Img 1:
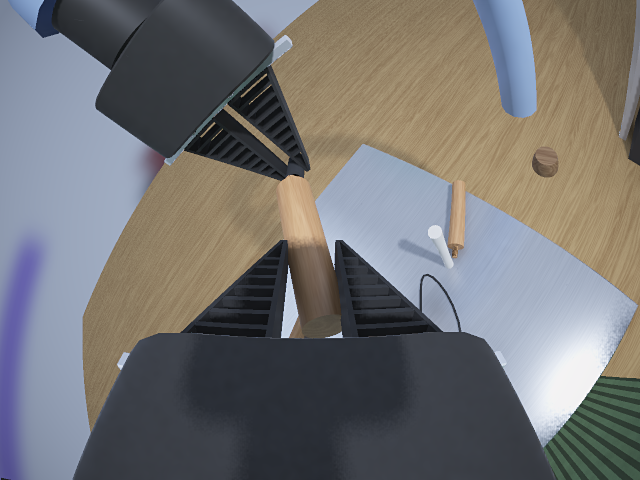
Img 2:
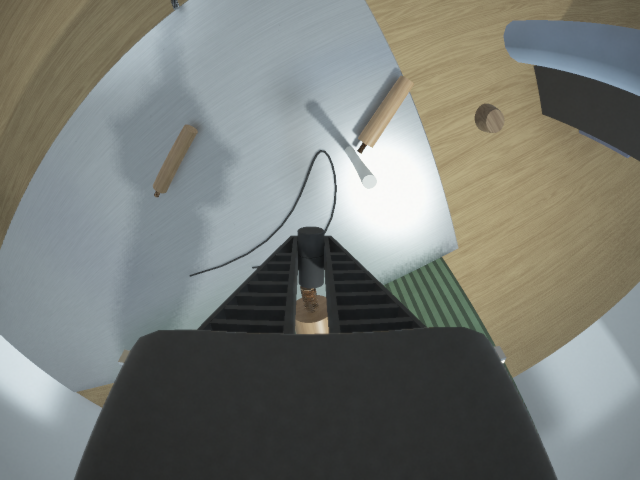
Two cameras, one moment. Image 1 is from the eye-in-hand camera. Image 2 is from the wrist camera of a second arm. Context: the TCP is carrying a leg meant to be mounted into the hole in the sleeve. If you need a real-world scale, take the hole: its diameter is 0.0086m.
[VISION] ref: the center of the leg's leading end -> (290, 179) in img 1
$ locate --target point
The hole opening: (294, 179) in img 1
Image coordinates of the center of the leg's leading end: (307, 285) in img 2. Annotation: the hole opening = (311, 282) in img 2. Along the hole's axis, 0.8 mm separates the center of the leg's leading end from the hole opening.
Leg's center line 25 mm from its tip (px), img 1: (295, 200)
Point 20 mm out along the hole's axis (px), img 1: (293, 195)
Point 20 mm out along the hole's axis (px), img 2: (311, 314)
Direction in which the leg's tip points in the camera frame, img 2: [-0.13, -0.89, -0.44]
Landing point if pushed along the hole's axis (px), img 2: (307, 284)
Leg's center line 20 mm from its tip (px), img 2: (312, 315)
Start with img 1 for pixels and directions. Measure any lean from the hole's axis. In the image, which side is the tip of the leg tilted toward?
Left
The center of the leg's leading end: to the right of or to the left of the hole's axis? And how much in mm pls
Left, 3 mm
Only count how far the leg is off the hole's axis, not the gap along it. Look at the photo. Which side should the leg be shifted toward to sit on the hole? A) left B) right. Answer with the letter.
B
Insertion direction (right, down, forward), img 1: [-0.02, -0.68, 0.73]
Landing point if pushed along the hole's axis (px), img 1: (290, 178)
